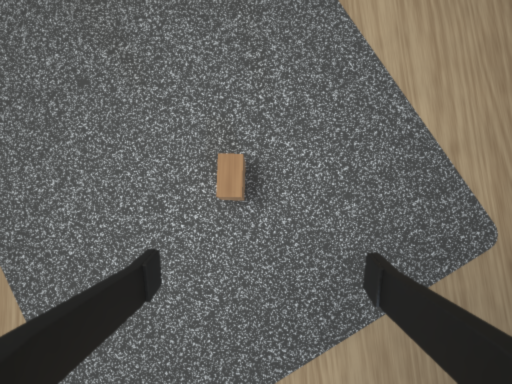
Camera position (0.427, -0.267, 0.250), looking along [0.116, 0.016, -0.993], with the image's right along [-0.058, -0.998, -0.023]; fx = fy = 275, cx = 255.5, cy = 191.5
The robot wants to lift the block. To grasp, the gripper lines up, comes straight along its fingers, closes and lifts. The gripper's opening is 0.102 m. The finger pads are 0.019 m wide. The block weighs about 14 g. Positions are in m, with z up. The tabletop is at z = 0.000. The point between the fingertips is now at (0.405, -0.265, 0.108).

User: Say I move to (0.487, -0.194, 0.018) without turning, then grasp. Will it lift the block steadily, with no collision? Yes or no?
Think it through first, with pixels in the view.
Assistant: Open fingertips: (115, 158) and (232, 159)
Their height above the table: 0.018 m
Way in: a finger hits the block at (233, 173).
Answer: No

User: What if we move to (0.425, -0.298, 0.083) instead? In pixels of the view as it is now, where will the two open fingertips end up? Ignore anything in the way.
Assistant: (229, 223) and (400, 225)

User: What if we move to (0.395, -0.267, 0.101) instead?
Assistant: (168, 283) and (363, 287)

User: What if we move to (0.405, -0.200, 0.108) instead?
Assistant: (34, 273) and (233, 277)

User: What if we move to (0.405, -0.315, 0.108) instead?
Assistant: (257, 261) and (464, 264)

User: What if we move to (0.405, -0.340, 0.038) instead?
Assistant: (292, 246) and (429, 248)

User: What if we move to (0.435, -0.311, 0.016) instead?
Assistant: (252, 210) and (374, 211)

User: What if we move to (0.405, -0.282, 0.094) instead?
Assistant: (199, 261) and (384, 264)
